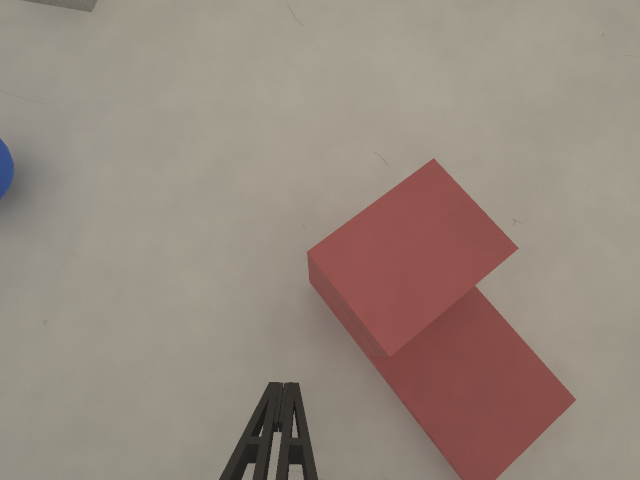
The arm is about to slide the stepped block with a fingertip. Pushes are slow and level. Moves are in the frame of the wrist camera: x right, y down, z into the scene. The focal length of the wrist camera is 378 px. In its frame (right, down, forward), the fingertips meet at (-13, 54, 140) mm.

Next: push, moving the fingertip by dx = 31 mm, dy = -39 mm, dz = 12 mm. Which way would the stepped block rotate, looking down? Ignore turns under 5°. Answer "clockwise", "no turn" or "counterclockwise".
clockwise

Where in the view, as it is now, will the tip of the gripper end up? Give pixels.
(364, 278)

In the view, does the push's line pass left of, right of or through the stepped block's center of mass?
Left of it
